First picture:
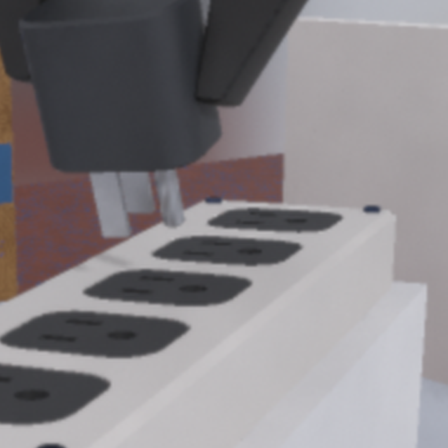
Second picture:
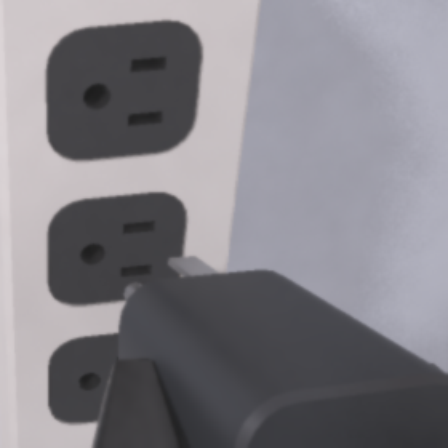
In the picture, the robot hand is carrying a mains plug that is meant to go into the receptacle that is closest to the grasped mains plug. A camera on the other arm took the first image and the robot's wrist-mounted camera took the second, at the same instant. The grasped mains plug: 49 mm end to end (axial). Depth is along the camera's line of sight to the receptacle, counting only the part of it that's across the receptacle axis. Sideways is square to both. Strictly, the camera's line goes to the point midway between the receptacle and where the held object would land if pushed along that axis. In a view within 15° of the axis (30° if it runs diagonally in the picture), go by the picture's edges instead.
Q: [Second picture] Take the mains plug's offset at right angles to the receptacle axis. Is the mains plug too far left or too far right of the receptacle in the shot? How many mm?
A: Right, 3.8 mm
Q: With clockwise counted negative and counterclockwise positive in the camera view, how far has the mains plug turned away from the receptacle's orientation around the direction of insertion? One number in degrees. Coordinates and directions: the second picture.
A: -4°
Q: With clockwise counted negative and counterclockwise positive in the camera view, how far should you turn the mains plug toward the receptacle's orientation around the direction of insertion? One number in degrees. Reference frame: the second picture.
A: +4°
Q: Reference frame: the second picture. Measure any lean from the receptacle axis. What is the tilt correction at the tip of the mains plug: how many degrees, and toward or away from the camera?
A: 10° toward the camera
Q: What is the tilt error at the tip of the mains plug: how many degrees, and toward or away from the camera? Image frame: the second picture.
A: 10° away from the camera
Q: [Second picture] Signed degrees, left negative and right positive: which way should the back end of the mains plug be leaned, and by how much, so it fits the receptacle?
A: -11°
